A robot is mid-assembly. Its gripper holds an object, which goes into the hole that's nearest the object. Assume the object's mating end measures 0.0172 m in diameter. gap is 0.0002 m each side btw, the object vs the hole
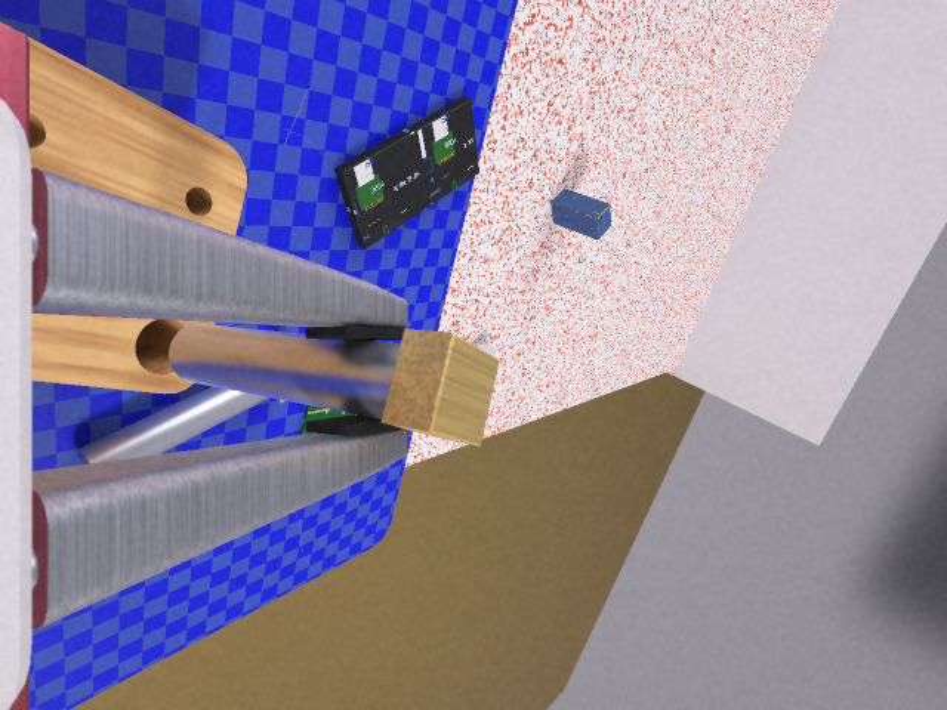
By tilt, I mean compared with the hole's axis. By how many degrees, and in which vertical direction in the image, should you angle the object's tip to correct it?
3° up
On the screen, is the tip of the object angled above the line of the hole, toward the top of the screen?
No
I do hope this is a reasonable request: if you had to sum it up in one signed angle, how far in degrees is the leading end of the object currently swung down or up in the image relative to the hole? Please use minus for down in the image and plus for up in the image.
-3°
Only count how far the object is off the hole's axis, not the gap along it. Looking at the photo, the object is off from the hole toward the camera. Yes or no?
Yes
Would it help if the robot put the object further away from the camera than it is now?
Yes
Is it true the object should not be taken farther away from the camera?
No
